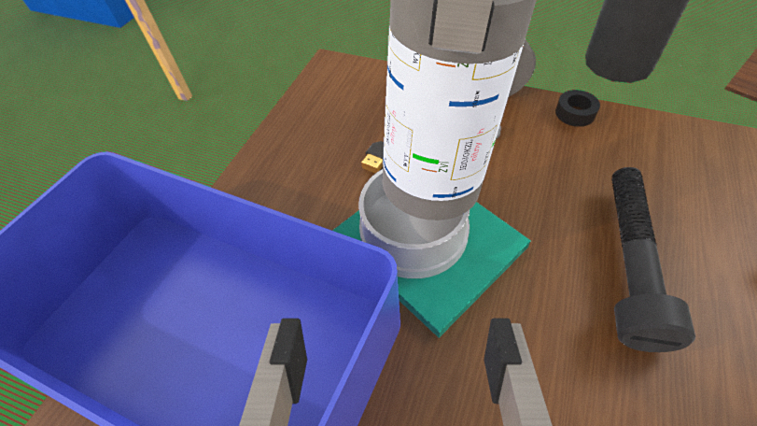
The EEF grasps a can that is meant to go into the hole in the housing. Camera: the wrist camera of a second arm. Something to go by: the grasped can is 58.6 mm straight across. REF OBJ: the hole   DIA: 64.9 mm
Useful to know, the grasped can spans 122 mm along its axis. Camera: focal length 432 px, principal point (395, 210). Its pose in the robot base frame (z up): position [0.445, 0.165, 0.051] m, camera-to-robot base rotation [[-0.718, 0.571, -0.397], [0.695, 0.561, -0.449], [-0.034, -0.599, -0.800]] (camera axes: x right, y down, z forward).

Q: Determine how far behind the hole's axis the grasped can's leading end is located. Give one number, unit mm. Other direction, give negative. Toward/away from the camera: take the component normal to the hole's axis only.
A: -0.8
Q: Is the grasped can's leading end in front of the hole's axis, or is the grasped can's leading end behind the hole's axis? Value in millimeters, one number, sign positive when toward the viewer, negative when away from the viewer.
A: 0.8
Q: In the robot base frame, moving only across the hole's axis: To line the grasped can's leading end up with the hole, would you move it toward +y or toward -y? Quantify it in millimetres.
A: -y, 7.9 mm
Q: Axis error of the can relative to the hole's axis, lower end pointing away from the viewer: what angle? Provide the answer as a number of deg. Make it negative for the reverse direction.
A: -4.6
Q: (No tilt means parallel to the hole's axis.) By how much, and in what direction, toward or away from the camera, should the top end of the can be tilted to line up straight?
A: 4.6° toward the camera
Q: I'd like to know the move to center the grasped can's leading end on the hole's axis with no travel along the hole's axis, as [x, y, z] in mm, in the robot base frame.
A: [6.2, -7.9, 0.0]
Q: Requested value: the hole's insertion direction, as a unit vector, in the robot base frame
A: [0.00, 0.00, -1.00]
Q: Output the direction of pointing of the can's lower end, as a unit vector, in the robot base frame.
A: [0.12, -0.01, -0.99]
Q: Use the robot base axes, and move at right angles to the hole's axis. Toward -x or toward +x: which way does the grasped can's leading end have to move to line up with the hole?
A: +x
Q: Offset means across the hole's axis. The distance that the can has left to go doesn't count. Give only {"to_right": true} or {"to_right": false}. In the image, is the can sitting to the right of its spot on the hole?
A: {"to_right": true}
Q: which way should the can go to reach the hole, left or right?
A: left
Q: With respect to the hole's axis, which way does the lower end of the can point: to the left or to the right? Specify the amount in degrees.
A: Left, 4.9 deg
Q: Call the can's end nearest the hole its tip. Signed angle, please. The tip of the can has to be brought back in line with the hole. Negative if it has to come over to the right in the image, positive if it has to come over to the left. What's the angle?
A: -4.9°
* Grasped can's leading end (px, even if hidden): (430, 185)
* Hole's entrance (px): (414, 201)
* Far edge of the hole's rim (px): (415, 164)
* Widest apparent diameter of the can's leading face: 90 px
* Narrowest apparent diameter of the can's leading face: 64 px
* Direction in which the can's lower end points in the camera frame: [-0.06, 0.66, 0.75]
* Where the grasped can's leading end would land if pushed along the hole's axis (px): (429, 202)
